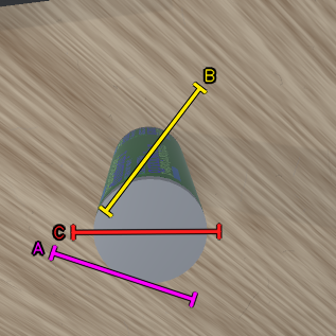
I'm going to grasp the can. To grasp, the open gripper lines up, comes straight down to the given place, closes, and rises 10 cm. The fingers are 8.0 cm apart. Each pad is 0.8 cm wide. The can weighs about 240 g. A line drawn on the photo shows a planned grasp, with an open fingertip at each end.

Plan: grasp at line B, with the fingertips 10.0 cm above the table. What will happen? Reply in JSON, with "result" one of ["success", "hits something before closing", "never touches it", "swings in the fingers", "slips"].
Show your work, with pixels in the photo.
Open fingertips: [105, 211] and [199, 88]
Way in: a finger hits the can at [105, 242].
Answer: {"result": "hits something before closing"}
